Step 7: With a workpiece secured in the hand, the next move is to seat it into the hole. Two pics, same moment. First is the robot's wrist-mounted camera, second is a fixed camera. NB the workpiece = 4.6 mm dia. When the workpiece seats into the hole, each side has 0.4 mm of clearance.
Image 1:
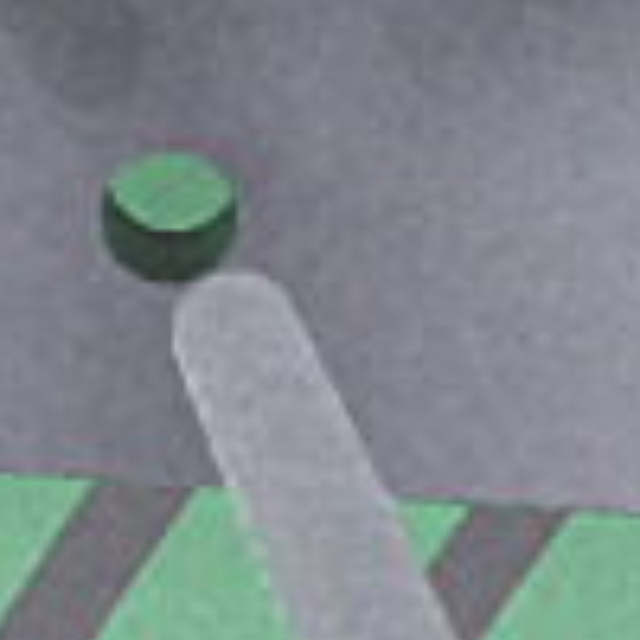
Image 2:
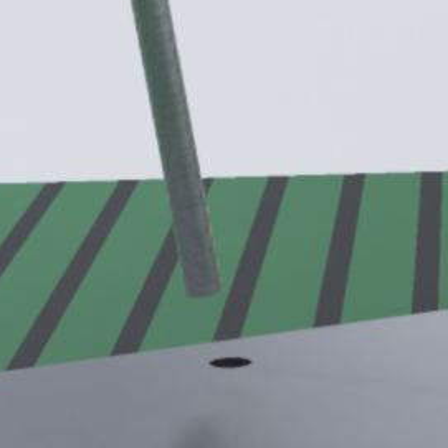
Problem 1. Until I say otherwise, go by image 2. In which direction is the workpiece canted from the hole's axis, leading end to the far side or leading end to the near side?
far side
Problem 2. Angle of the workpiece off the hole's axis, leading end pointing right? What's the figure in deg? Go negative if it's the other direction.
8
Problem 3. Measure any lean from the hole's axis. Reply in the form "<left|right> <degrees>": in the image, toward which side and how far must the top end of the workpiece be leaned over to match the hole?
right 8
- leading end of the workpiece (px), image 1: (234, 331)
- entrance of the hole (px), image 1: (168, 219)
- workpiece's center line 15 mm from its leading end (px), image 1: (300, 480)
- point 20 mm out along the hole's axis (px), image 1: (155, 392)
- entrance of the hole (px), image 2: (230, 362)
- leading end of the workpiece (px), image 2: (204, 291)
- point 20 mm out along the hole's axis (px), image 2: (224, 208)
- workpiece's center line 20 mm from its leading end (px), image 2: (175, 140)
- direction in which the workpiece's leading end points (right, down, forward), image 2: [0.21, 0.94, 0.26]
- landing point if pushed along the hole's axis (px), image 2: (207, 363)
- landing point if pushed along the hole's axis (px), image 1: (235, 254)
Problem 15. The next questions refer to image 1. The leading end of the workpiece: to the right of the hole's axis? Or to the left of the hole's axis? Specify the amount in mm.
3 mm right
